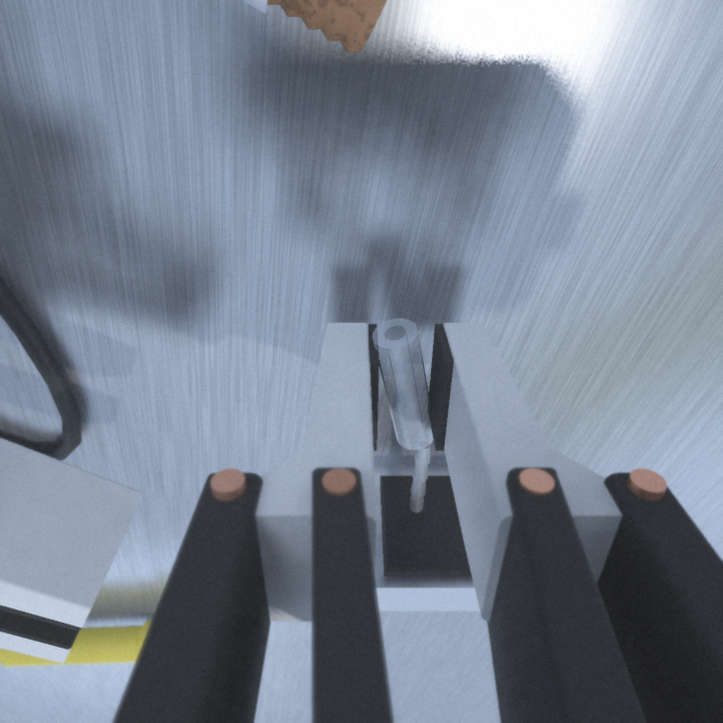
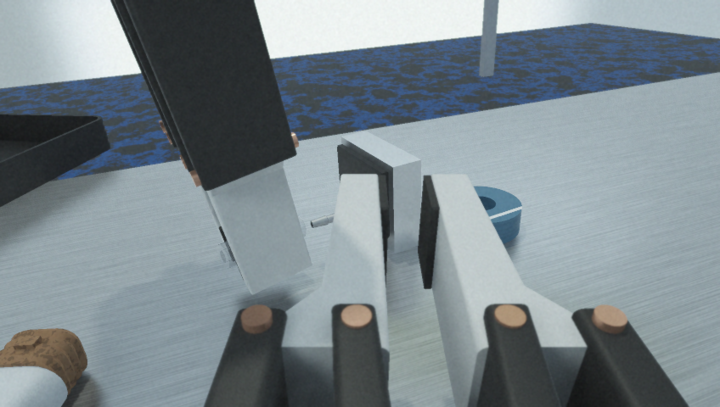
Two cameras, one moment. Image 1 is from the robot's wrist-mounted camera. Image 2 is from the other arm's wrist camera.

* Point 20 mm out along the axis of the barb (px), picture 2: (264, 238)
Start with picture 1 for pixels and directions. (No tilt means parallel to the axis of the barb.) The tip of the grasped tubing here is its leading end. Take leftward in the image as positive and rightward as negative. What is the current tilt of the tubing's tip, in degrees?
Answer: -11°
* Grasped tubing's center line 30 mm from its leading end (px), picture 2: (230, 253)
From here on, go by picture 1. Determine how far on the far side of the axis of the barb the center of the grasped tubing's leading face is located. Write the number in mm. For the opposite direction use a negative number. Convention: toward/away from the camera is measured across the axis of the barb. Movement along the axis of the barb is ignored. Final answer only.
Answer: -3
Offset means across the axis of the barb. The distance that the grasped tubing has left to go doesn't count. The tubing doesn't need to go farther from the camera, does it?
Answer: Yes, it does.
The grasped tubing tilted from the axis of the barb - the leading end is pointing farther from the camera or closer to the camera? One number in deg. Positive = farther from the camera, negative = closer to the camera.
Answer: 4
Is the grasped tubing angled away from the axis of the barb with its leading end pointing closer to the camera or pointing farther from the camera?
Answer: Farther
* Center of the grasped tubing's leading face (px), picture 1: (415, 435)
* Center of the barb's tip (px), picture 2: (311, 224)
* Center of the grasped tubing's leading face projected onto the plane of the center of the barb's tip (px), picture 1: (414, 451)
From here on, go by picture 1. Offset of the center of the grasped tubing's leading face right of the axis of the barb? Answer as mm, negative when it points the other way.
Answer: -2
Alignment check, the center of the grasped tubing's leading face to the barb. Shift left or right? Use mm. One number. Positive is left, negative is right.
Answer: -2
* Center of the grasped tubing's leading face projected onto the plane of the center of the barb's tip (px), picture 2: (313, 221)
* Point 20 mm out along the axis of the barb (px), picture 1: (431, 386)
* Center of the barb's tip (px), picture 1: (424, 443)
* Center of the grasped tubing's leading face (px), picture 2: (299, 226)
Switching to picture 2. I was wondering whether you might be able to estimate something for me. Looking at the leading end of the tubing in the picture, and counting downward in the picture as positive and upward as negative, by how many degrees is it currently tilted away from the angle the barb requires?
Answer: -5°
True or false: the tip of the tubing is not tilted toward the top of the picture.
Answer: False
